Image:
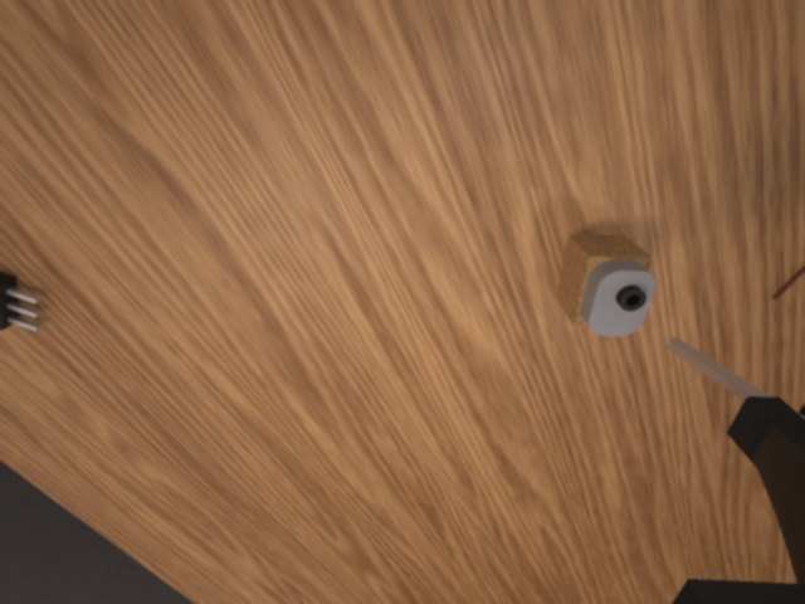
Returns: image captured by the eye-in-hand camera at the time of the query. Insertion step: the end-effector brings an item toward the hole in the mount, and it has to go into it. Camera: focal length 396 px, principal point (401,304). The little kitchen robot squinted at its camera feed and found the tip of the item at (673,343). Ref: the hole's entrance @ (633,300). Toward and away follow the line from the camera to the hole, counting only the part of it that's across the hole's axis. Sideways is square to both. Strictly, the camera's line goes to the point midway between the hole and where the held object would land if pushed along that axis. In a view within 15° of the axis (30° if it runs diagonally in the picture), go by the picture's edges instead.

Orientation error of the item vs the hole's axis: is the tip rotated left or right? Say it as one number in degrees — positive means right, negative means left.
-11
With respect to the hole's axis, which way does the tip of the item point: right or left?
left
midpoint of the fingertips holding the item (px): (781,416)
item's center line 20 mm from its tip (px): (713,370)
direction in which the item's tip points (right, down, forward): [-0.09, -0.38, 0.92]
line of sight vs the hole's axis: 39°
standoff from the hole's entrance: 35 mm
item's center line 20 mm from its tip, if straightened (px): (703,375)
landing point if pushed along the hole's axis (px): (633,302)
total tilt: 11°
